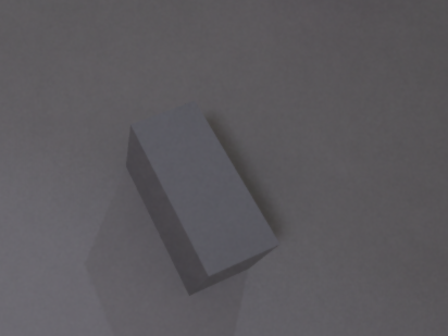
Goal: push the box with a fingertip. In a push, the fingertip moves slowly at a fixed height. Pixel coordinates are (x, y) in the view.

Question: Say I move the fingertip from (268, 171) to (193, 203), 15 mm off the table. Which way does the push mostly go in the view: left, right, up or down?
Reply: left

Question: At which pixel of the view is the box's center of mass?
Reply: (191, 199)

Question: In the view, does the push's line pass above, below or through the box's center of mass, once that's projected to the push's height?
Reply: Through it

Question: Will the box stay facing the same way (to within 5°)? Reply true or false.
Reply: true
